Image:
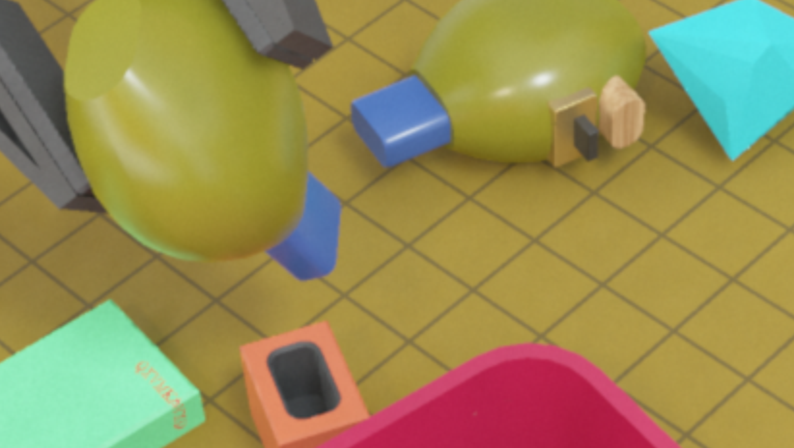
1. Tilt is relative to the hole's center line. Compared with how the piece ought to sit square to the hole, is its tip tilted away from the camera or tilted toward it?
Away from the camera
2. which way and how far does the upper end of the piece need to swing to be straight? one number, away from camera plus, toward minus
+7°
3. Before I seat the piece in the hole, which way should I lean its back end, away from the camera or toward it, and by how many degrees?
Away from the camera, by 7 degrees.
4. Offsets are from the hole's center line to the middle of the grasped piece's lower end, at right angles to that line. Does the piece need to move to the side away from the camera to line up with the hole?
No
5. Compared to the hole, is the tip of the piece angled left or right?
Right.
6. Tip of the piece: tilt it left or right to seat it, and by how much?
Left by 28°
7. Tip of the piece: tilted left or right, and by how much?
Right by 28°
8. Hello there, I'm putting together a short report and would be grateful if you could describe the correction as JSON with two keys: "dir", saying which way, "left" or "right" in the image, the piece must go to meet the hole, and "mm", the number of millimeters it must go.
{"dir": "left", "mm": 4.6}
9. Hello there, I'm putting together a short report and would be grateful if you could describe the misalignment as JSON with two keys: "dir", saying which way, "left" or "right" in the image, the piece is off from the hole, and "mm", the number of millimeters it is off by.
{"dir": "right", "mm": 4.6}
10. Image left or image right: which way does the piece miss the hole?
Image right
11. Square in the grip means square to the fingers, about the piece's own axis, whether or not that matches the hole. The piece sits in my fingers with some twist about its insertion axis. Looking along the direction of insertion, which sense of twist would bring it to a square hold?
Counterclockwise
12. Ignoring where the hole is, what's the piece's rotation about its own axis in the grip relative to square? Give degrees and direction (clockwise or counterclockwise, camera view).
27° clockwise
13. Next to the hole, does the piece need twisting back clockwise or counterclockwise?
counterclockwise
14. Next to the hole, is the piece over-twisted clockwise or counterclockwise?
clockwise
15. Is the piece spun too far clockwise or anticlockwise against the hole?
clockwise
